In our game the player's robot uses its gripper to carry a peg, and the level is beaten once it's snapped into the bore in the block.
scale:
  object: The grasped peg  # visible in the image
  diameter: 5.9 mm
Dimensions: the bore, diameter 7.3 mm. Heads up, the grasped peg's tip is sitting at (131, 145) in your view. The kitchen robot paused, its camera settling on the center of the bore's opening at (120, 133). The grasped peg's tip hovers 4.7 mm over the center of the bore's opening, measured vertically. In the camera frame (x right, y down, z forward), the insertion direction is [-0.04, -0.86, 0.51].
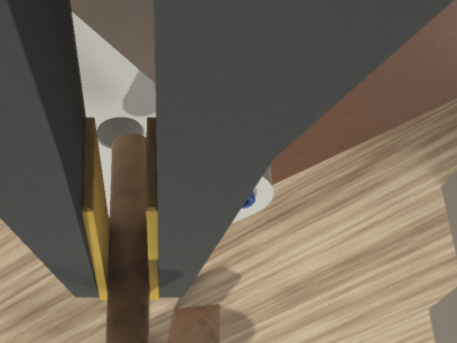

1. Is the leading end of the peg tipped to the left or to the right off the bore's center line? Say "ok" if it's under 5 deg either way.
ok

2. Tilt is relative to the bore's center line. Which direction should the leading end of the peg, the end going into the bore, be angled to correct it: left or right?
left

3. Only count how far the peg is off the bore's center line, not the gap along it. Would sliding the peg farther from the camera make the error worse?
No

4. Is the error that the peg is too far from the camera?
No

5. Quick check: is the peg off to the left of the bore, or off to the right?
It's off to the right.

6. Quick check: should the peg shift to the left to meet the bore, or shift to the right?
It should shift to the left.

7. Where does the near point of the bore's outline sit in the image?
(119, 118)

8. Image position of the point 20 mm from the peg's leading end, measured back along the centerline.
(129, 257)

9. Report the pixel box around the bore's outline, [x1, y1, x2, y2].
[96, 118, 143, 148]

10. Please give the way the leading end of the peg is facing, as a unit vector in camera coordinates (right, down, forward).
[0.01, -0.86, 0.51]

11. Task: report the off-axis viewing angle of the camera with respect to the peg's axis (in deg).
51

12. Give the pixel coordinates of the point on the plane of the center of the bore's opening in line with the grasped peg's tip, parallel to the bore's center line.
(130, 121)

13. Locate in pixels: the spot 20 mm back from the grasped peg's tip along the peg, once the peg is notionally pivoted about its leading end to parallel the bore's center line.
(136, 257)

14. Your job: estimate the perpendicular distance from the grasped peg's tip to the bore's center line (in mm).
3.2
